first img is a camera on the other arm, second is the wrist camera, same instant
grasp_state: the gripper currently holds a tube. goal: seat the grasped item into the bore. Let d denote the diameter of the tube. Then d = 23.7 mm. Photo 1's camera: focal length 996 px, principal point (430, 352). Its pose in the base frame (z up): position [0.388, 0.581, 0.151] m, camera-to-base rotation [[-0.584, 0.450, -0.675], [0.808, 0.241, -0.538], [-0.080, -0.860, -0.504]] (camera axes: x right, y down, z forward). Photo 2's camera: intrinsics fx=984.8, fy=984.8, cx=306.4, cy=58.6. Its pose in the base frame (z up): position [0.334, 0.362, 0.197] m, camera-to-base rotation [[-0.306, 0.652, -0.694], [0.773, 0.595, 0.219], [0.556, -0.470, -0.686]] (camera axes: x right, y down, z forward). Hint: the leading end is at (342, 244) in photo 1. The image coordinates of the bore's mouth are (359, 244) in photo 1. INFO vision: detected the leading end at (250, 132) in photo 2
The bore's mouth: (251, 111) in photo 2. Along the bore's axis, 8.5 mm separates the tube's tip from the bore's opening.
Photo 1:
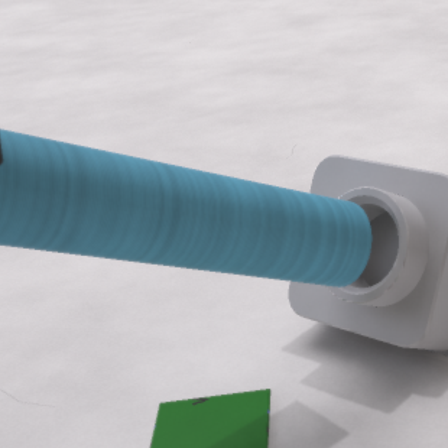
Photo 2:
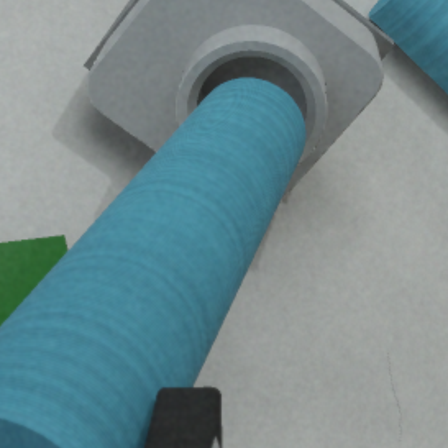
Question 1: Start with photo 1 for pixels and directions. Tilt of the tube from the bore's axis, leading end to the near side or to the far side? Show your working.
Leading end at (342, 244)
50 mm back along its center line: (183, 218)
If it were straight, that would be at (209, 214)
The difference has a component of 27.3 px to the far side
At about 2.98 px/mm, that's 27.3 / 2.98 = 9.2 mm
Its tail end leans asin(9.2 / 50) = 11° that way, so its leading end points to the near side
Answer: Near side

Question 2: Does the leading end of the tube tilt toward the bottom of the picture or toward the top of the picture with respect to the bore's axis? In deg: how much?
3° up
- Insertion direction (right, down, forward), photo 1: [0.54, 0.05, 0.84]
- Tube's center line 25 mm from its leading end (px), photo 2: (222, 174)
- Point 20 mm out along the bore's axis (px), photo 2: (248, 149)
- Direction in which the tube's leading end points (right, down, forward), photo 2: [0.15, -0.24, 0.96]
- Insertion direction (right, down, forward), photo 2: [-0.02, -0.32, 0.95]
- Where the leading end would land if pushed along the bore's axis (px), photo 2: (251, 116)
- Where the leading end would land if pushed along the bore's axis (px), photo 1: (361, 248)
